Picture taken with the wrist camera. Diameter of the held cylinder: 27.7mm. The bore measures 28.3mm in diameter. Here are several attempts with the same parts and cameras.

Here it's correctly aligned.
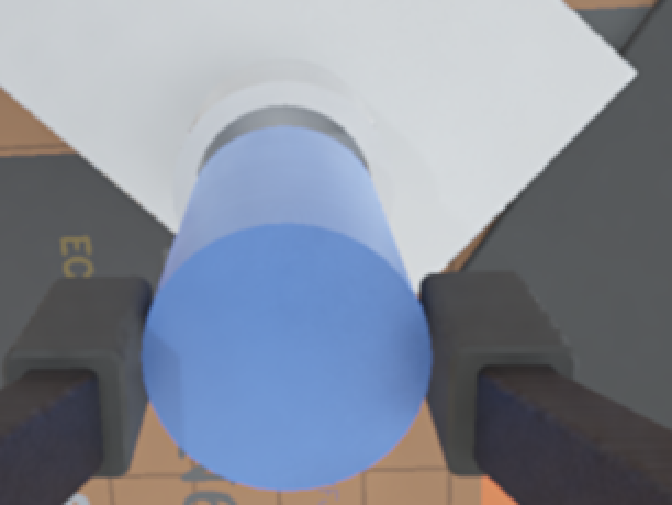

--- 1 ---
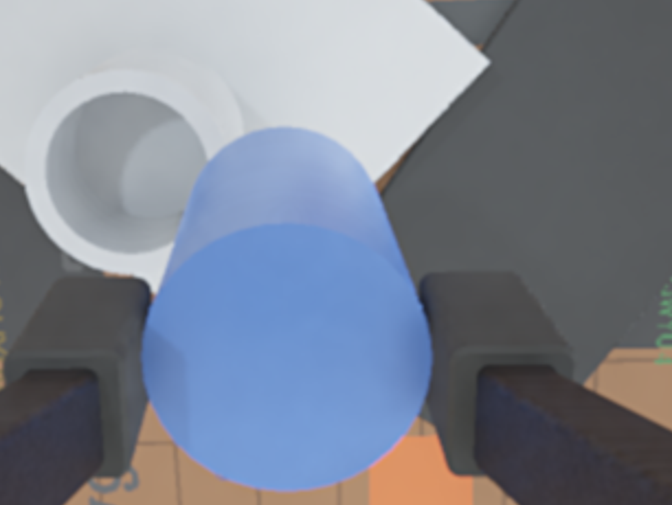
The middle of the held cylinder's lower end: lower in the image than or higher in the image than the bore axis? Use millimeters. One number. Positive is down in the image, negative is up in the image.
0.1
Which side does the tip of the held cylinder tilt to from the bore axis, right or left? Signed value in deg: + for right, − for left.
-1.9
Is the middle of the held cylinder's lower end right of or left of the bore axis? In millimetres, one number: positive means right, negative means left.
27.3
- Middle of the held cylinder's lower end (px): [283, 222]
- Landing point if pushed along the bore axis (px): [288, 178]
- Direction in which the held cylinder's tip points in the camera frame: [0.05, -0.30, 0.95]

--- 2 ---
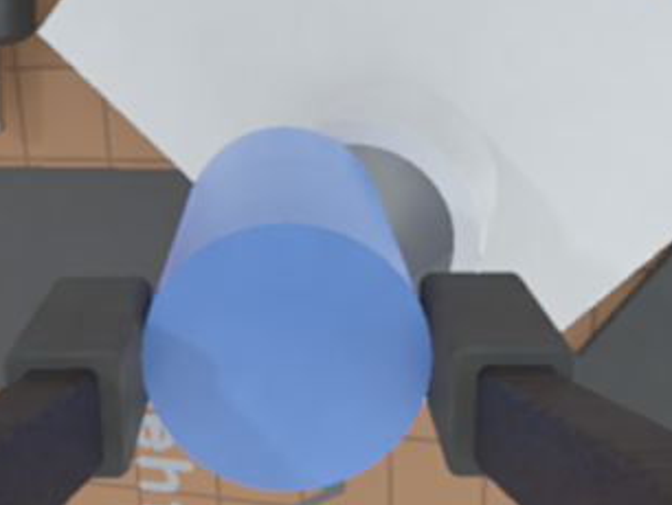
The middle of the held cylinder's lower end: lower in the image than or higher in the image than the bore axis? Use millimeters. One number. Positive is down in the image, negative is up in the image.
-3.3
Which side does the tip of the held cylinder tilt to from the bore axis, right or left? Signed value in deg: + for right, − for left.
-14.9
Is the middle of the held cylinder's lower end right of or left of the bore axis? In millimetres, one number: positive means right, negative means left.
-9.7
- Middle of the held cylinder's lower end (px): [283, 222]
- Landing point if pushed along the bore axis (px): [293, 211]
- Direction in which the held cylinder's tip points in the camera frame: [0.05, -0.30, 0.95]

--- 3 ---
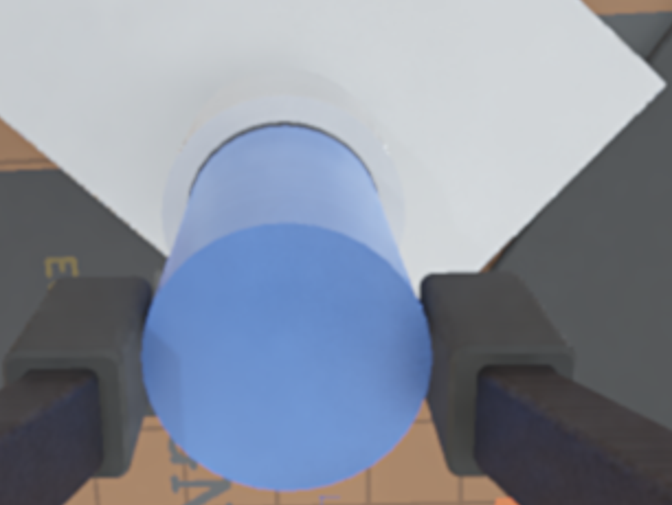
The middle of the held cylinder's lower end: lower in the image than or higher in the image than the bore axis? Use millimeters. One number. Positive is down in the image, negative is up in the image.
0.1
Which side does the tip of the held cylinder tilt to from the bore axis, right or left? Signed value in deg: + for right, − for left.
0.0
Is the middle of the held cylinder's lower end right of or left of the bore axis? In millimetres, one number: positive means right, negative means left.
0.1
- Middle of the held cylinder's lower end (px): [283, 222]
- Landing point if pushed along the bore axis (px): [283, 218]
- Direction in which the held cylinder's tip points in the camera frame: [0.05, -0.29, 0.95]

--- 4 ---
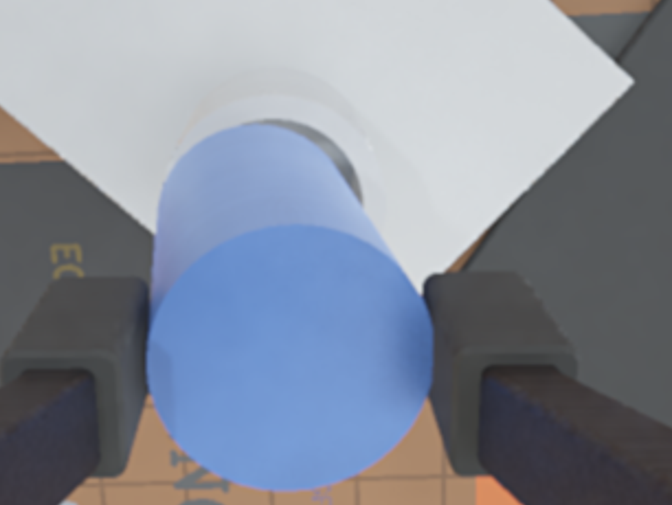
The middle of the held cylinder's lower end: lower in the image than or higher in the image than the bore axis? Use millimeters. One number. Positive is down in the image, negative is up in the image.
-2.1
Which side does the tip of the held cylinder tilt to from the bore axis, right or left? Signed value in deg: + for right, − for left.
-5.4
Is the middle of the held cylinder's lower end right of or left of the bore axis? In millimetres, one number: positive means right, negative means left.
-2.7
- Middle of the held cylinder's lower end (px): [253, 220]
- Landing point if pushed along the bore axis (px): [255, 194]
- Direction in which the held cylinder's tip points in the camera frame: [-0.04, -0.30, 0.95]

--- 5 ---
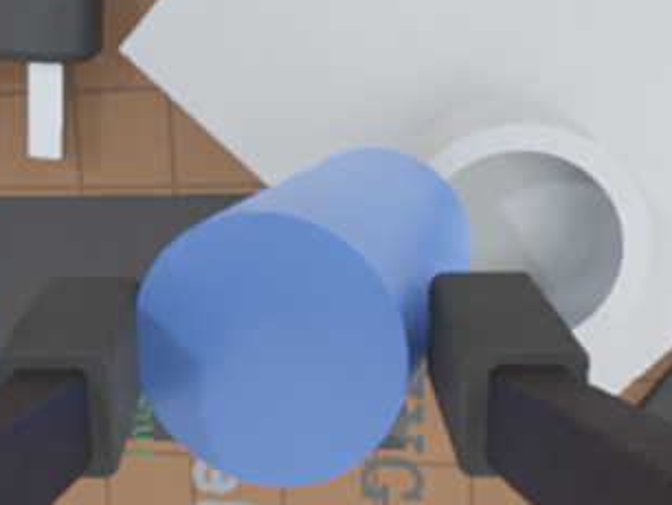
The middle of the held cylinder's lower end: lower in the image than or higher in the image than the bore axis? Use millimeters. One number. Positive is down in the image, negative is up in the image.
-0.4
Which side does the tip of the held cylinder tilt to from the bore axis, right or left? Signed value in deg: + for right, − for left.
8.5
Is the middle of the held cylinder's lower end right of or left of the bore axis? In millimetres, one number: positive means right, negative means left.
-20.3
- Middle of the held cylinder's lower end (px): [371, 244]
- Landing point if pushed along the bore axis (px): [372, 240]
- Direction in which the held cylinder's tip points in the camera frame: [0.33, -0.22, 0.92]
